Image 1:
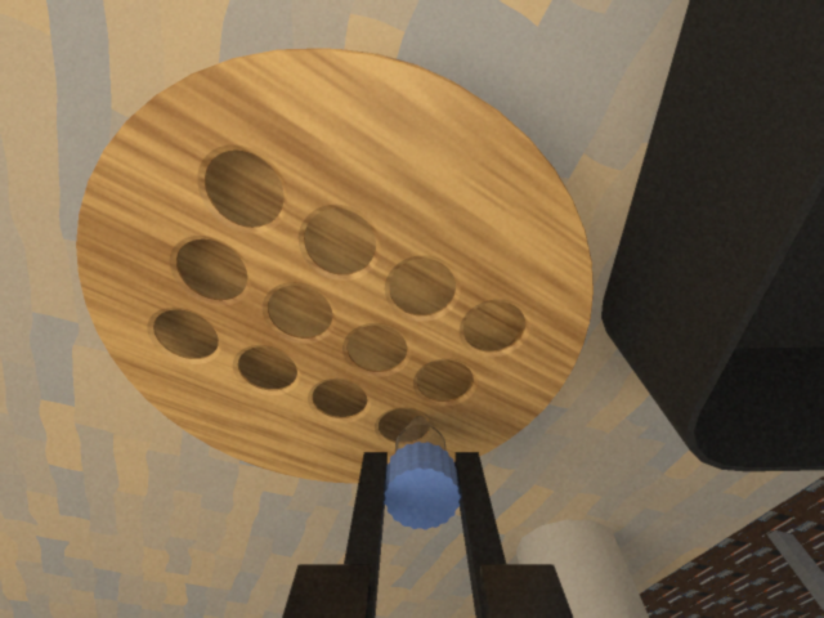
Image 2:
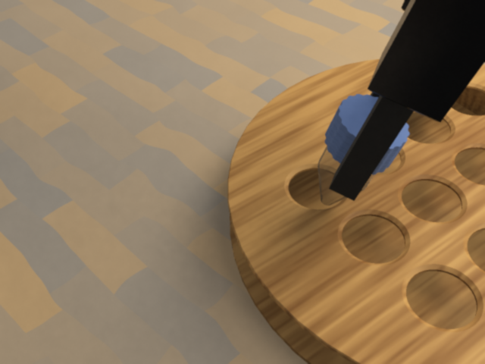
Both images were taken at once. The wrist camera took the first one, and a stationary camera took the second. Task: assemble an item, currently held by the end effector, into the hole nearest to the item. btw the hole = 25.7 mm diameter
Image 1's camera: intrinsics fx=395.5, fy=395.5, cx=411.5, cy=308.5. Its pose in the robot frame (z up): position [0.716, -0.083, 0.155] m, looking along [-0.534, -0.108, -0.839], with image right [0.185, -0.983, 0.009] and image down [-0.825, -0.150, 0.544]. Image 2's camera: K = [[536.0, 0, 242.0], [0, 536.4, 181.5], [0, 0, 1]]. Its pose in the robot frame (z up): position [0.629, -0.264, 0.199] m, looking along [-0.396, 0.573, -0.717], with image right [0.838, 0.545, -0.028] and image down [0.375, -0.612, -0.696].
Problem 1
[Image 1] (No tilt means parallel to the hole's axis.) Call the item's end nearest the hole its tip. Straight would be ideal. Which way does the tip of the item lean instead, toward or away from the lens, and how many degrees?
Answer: Away from the lens, 16°
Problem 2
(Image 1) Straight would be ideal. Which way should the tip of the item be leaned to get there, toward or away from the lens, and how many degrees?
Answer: Toward the lens, 16°
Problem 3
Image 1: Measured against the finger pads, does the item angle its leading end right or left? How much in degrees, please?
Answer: 0 degrees
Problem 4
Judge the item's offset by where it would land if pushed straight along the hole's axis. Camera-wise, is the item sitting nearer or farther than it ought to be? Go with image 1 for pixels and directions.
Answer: nearer
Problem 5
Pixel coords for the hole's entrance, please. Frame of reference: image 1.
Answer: (404, 428)
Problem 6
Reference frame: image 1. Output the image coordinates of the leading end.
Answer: (419, 420)
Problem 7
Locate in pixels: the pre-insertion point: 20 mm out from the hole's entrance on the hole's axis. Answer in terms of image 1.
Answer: (403, 463)
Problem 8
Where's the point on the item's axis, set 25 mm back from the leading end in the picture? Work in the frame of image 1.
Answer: (420, 454)
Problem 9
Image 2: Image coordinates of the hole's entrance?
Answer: (317, 186)
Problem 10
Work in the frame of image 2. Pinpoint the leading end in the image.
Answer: (326, 200)
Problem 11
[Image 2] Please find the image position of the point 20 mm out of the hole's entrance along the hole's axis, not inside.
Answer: (320, 153)
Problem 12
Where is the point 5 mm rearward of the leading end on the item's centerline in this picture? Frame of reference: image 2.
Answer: (330, 193)
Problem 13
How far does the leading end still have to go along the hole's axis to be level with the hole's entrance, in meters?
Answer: 0.0009 m
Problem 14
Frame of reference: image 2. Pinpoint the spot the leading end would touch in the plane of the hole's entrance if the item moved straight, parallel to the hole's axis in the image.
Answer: (326, 201)
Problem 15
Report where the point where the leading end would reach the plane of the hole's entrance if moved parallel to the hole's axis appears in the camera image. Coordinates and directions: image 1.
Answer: (419, 419)
